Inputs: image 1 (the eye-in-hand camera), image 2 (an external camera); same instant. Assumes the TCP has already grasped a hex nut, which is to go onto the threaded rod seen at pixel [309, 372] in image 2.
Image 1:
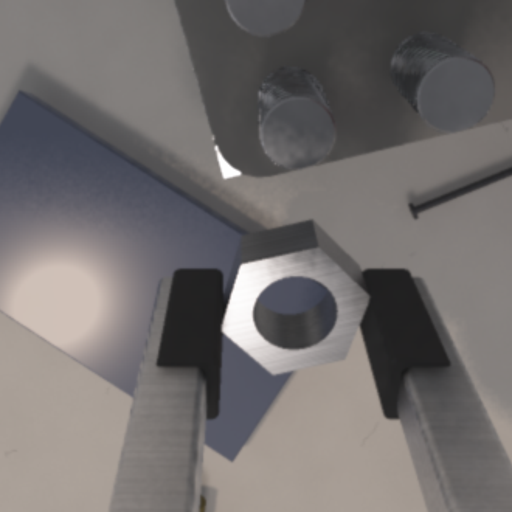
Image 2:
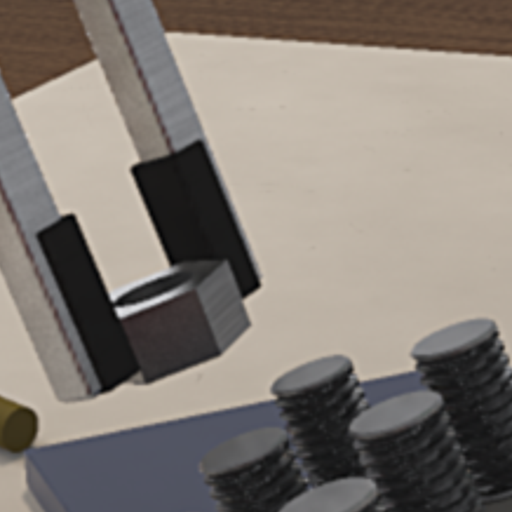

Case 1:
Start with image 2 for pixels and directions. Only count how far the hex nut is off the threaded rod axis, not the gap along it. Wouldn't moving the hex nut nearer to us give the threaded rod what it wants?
Yes
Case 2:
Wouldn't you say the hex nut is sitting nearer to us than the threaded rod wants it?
No
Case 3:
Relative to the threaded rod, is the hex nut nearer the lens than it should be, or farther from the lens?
Farther
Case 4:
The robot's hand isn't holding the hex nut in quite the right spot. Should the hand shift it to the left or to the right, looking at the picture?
It should shift it to the right.
